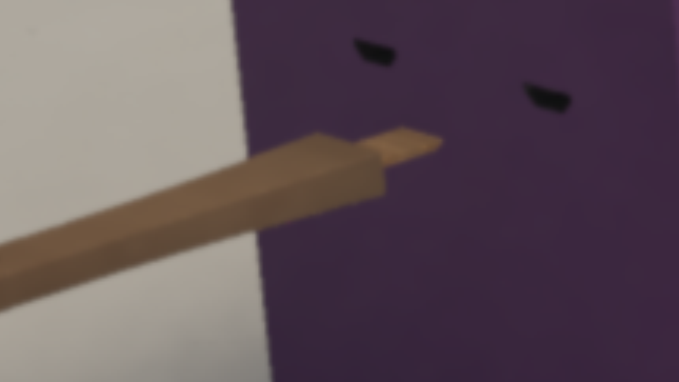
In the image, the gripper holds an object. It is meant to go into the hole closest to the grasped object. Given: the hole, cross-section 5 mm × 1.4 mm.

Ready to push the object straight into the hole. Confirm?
Yes. It's lined up and straight, so guide it straight in.
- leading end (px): [423, 139]
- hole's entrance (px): [547, 99]
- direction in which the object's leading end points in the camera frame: [0.75, -0.20, 0.63]
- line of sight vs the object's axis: 56 degrees
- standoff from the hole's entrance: 11 mm
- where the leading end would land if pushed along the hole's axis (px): [548, 99]
